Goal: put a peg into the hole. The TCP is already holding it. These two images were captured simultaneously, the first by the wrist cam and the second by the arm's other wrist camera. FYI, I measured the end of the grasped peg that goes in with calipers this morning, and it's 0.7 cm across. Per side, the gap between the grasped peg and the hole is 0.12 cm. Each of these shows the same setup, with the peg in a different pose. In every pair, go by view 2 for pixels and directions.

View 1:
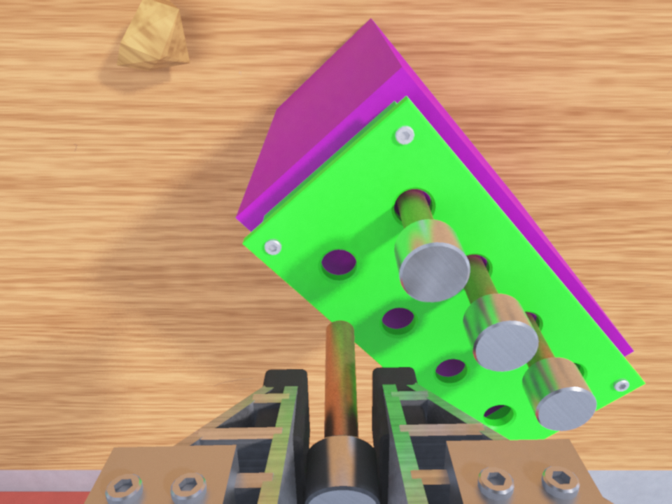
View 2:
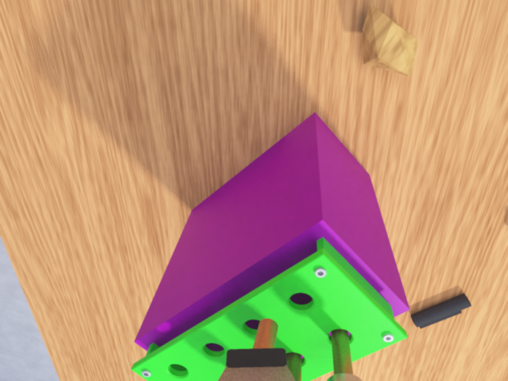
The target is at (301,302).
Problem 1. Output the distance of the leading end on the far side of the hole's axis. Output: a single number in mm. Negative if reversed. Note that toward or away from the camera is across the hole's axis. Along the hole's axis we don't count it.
+0.2

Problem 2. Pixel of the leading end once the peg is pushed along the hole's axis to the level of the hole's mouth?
(271,301)

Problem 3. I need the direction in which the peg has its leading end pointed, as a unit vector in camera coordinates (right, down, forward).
[0.22, -0.50, 0.84]

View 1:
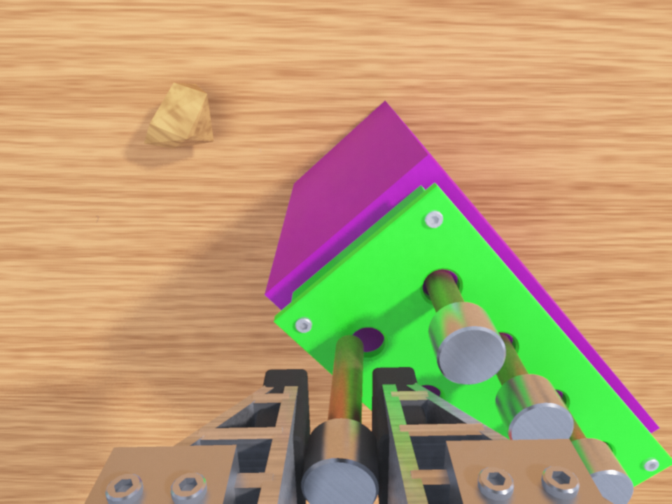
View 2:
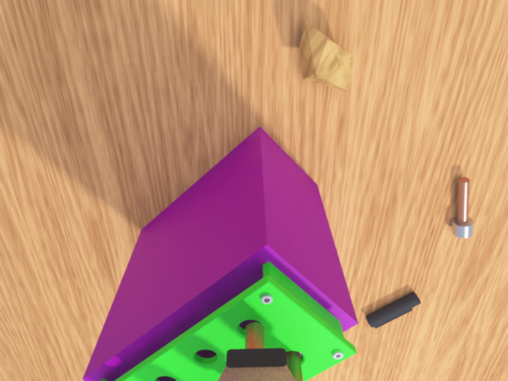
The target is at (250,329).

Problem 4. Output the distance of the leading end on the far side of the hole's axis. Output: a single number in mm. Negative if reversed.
-4.8

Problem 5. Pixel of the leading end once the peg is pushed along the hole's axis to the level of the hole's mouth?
(254,320)

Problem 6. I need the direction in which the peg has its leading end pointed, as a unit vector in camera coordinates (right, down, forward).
[0.00, -0.45, 0.89]
